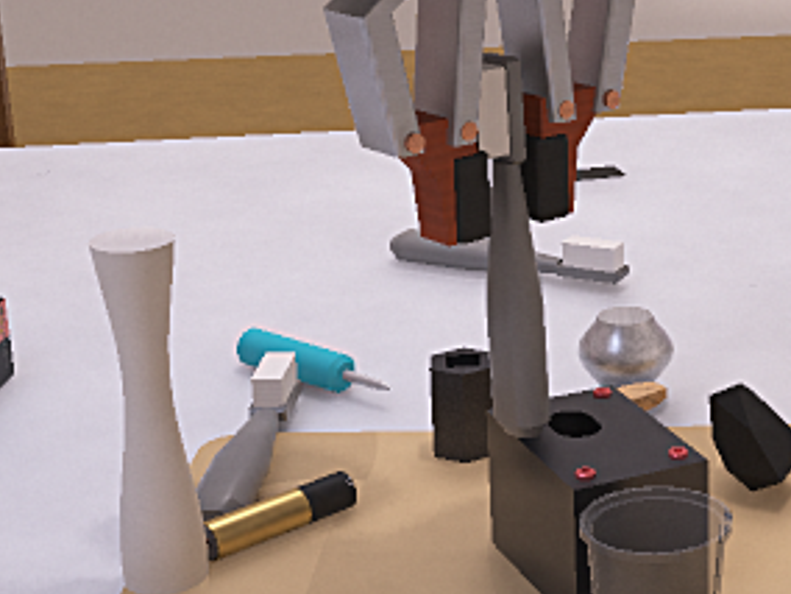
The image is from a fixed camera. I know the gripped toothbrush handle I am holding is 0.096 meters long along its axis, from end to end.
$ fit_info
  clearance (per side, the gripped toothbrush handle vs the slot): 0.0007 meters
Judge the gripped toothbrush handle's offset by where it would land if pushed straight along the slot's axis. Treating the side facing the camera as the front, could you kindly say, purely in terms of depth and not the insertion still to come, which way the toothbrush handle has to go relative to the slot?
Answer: Toward the back

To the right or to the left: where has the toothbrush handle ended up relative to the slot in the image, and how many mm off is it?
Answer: To the left, 12.8 mm

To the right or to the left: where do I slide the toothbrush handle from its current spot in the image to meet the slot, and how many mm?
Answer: To the right, 12.8 mm

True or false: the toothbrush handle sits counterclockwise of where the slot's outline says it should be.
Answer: True.

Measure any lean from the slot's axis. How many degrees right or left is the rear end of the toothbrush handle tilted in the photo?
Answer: 1.6° left.
